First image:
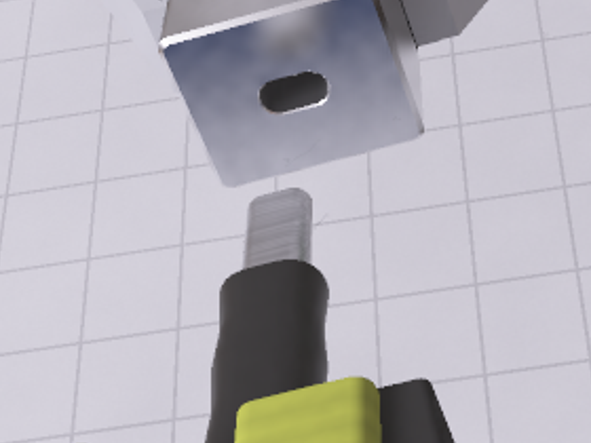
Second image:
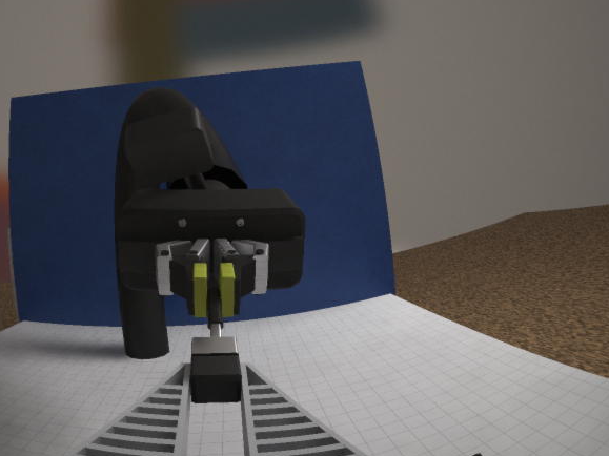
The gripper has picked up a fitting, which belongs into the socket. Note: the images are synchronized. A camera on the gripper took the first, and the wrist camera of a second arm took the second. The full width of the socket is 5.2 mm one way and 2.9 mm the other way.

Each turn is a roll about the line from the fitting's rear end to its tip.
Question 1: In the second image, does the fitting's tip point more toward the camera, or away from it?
toward
